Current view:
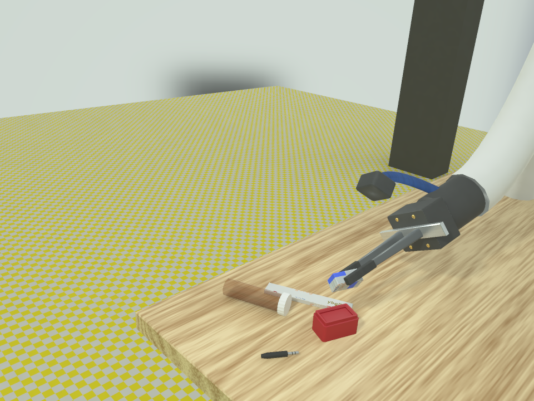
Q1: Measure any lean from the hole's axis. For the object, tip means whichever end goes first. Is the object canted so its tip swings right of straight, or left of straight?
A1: Left

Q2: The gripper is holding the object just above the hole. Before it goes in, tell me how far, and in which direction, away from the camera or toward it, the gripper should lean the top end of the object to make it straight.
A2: 27 degrees, away from the camera

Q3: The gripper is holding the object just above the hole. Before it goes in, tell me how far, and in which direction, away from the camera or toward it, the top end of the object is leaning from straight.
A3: 27 degrees, toward the camera

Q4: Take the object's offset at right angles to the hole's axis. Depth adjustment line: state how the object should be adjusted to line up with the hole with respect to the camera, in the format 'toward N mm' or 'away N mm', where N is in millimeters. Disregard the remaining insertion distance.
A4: toward 3.9 mm

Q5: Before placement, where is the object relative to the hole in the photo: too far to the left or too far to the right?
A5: It's too far to the right.

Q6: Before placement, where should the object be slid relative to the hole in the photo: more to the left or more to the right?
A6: It should be slid more to the left.

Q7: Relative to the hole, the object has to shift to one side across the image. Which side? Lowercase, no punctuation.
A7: left
